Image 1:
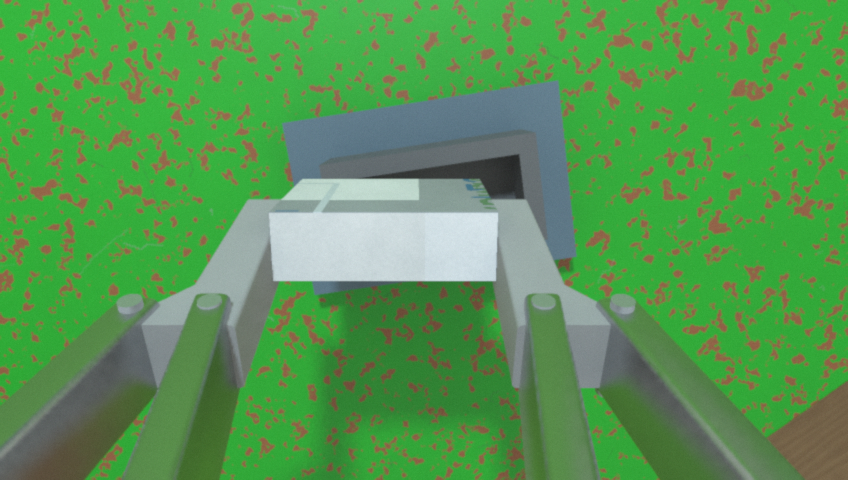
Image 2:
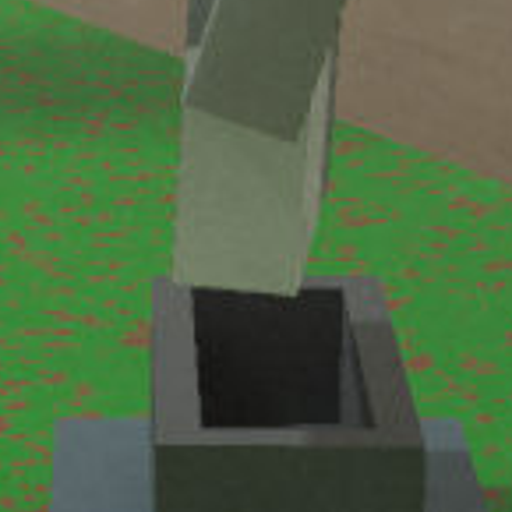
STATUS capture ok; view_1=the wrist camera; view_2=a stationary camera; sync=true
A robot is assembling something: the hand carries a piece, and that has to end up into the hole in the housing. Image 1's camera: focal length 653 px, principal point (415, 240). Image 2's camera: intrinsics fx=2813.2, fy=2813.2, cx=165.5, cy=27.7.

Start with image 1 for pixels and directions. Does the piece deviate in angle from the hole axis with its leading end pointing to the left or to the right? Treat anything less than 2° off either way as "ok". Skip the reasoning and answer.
ok
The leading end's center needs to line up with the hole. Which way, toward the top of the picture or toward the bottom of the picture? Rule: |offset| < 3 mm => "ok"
ok
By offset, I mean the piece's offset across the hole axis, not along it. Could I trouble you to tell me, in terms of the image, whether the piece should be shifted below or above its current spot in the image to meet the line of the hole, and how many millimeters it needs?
Below, 2.3 mm
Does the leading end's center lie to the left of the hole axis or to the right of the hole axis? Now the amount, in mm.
13.8 mm left
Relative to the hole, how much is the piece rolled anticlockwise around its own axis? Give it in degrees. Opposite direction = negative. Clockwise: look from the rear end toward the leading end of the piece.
-9
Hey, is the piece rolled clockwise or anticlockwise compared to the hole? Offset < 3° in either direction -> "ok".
Clockwise
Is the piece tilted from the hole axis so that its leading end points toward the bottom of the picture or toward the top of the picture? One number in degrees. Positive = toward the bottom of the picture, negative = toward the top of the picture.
-3
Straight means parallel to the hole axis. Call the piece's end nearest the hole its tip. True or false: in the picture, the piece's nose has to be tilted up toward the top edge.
False
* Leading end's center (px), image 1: (391, 206)
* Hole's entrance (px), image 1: (434, 202)
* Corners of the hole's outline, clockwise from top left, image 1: (340, 181), (519, 153), (527, 224), (352, 250)
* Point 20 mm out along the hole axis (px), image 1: (436, 212)
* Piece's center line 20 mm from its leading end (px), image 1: (388, 221)
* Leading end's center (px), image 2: (254, 230)
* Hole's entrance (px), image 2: (277, 353)
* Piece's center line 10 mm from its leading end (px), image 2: (259, 162)
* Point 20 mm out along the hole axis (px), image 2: (279, 223)
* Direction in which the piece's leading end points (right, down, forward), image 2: [-0.06, 0.97, 0.24]
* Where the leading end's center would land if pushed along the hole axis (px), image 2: (251, 385)
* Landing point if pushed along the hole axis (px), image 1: (393, 196)
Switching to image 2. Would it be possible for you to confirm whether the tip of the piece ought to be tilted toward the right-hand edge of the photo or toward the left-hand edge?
It ought to be tilted toward the right-hand edge.
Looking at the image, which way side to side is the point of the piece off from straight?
Left
